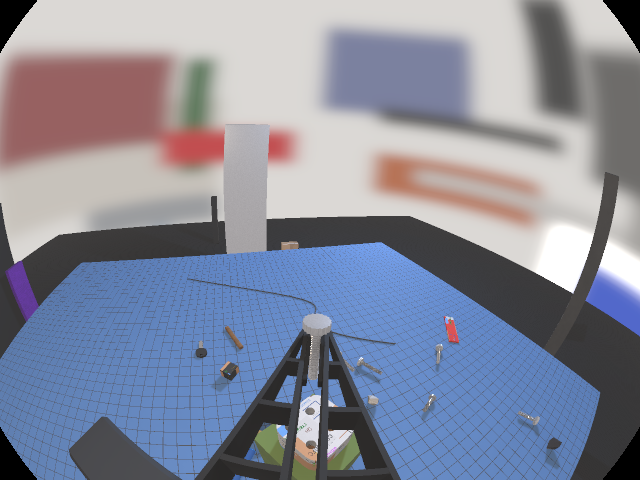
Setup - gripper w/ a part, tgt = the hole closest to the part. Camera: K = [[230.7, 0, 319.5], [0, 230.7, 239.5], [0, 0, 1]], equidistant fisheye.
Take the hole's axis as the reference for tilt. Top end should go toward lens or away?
toward
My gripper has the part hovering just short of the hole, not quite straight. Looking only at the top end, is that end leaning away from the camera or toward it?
Away from the camera.
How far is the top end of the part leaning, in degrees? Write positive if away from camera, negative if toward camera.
+6°
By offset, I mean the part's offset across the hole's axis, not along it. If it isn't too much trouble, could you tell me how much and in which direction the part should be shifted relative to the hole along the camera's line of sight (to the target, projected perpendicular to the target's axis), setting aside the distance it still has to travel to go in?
2.8 mm toward the camera
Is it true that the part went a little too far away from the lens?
Yes
